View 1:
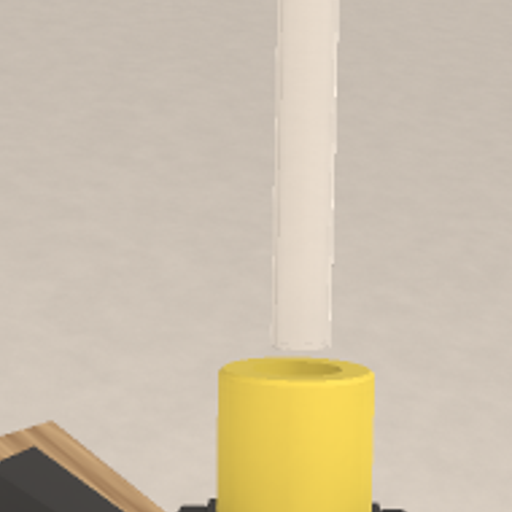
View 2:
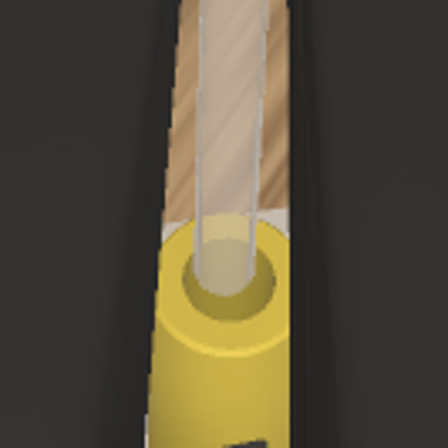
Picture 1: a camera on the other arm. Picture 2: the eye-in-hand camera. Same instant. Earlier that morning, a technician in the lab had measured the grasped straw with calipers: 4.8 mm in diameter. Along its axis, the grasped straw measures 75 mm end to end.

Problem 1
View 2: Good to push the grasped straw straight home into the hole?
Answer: Yes. It's lined up and straight, so guide it straight in.
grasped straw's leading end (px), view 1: (300, 346)
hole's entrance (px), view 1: (296, 368)
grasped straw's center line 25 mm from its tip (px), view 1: (307, 37)
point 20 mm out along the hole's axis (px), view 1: (301, 124)
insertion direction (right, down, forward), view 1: [-0.02, 0.99, 0.11]
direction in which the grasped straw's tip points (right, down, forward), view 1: [-0.02, 0.99, 0.11]
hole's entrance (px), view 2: (229, 279)
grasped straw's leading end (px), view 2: (223, 268)
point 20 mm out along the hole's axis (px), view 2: (235, 111)
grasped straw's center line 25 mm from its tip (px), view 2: (232, 50)
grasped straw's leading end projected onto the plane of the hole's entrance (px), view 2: (223, 283)
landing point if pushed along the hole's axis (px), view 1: (300, 369)
